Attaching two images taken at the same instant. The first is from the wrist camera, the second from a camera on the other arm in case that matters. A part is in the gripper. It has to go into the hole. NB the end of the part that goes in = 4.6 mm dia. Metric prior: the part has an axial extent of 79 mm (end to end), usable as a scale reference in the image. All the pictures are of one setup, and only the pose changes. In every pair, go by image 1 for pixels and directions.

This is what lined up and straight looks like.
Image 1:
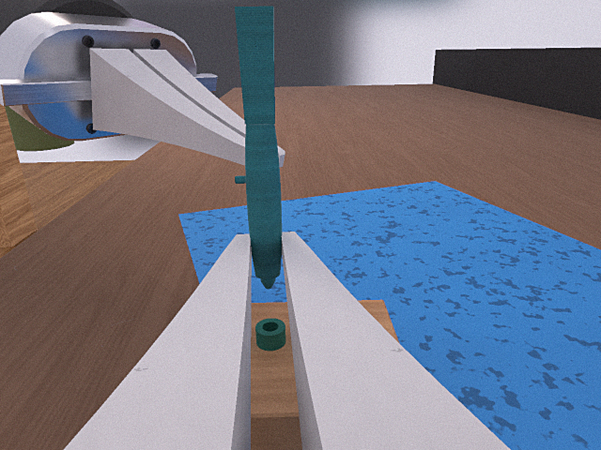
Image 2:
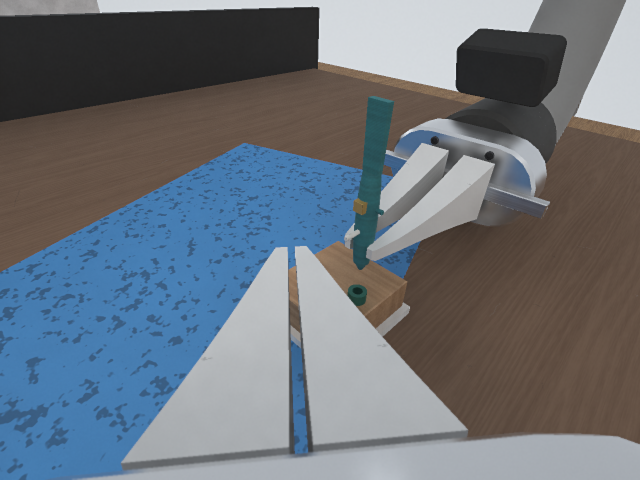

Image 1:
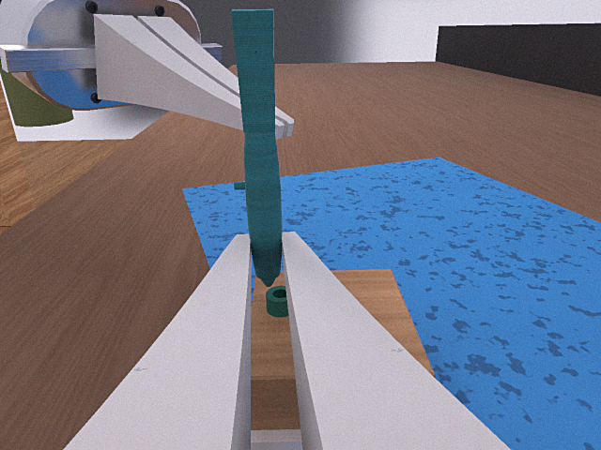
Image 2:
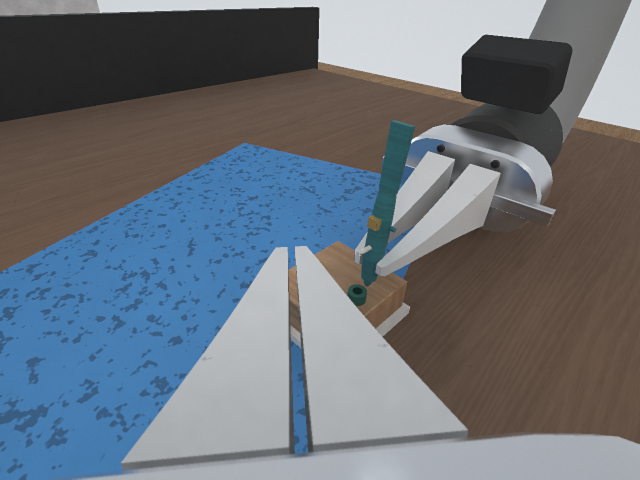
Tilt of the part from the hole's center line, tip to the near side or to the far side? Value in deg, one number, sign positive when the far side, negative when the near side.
7
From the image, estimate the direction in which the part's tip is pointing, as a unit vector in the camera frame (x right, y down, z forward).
[0.01, 0.86, 0.51]
